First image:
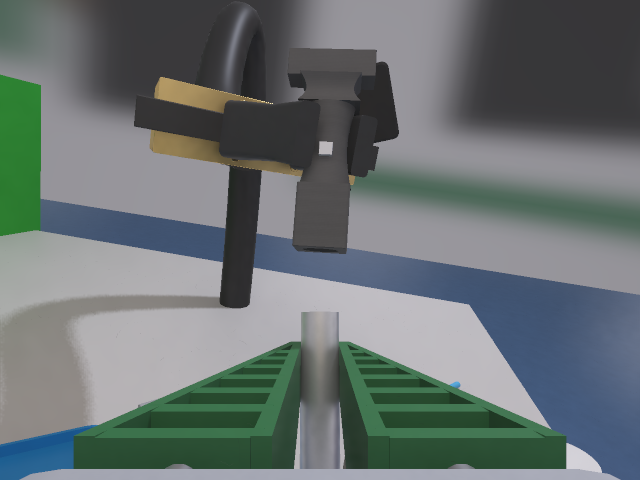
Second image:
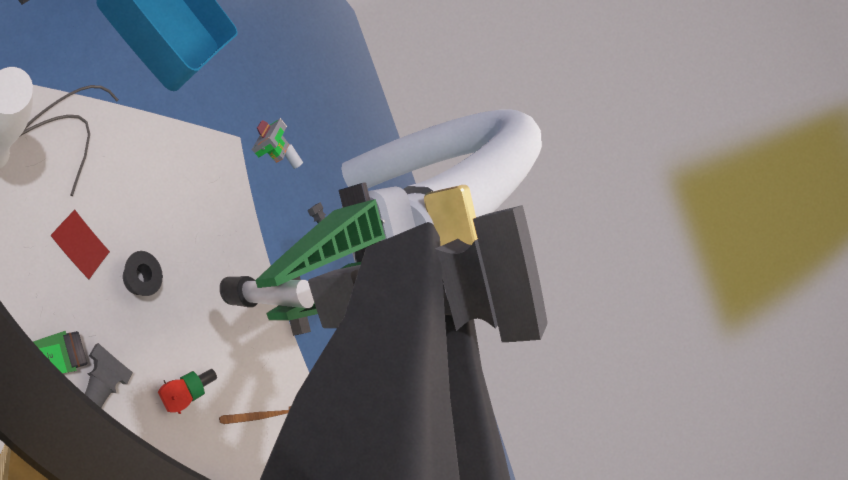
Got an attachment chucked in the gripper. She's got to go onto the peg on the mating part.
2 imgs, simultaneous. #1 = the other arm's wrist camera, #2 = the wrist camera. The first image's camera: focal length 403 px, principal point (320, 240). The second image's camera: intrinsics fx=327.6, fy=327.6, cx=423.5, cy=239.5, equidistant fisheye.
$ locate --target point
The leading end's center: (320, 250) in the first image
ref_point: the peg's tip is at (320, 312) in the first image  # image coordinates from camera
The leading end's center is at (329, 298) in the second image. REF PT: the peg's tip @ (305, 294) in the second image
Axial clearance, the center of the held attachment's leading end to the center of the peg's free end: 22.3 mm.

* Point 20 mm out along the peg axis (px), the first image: (320, 254)
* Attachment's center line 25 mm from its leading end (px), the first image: (324, 183)
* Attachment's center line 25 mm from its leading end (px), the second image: (377, 293)
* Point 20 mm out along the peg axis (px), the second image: (333, 294)
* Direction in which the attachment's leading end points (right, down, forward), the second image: [-0.83, 0.19, 0.53]
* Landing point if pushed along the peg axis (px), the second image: (298, 297)
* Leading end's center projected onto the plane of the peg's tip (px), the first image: (320, 312)
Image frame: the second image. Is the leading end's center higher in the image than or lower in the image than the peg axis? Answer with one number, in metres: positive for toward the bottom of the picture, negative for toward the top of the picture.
0.0015
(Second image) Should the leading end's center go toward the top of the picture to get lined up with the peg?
Yes
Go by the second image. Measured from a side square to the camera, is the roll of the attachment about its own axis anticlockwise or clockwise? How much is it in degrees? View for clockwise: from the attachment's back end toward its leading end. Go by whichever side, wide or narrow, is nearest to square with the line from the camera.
13.9 deg anticlockwise
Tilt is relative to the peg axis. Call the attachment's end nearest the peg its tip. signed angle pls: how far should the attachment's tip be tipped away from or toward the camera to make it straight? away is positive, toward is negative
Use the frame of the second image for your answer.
+1.8°
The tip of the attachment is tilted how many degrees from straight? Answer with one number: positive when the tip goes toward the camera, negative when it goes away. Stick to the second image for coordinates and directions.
+1.8°
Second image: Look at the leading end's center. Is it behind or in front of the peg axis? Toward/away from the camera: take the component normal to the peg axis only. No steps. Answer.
In front
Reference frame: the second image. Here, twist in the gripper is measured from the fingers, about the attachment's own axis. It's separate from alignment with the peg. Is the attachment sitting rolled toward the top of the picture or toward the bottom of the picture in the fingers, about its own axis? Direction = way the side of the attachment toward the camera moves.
Up
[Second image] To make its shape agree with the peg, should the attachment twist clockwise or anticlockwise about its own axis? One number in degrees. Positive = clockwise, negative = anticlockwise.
-3.3
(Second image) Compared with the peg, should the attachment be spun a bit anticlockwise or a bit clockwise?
anticlockwise
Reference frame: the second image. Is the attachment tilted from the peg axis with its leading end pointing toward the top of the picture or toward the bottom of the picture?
Down
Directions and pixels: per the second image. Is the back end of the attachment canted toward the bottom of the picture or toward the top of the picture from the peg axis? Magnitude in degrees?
4.8 deg up
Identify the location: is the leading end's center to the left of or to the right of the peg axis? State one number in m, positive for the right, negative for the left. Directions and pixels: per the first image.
0.0001
